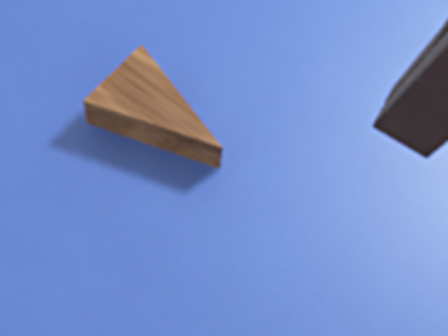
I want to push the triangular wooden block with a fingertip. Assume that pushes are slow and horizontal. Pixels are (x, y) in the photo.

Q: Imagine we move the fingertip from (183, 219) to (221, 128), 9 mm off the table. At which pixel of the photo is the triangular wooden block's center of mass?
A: (148, 107)

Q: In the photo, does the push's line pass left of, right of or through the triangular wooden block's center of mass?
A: Right of it

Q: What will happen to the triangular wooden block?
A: It slides, and turns counterclockwise by about 35° (seen from above).
